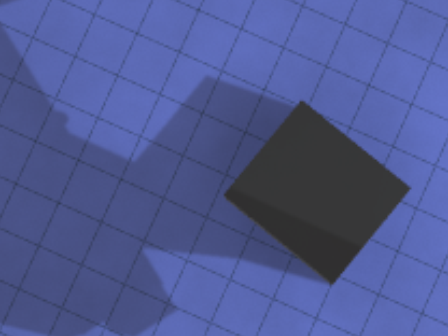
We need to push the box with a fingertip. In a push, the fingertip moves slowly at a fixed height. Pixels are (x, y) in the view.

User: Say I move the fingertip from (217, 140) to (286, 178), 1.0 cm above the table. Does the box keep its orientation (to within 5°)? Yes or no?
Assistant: Yes
